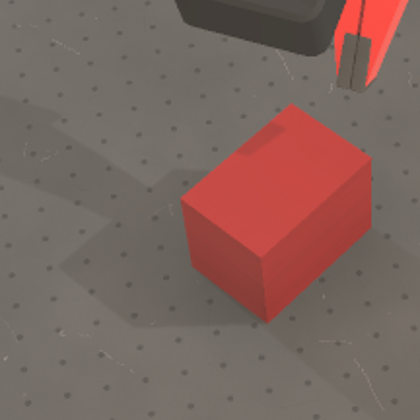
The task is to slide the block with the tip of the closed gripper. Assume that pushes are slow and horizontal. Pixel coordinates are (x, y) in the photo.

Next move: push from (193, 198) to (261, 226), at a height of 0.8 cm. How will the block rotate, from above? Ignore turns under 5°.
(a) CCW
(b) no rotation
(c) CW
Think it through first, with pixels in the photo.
In the photo, it goes mostly right.
The center of mass is at (279, 213). Projected to the push's height, it's at (281, 236).
The push's line passes through the center of mass.
Pushing right, through the center of mass, slides it with almost no turn.
Answer: b
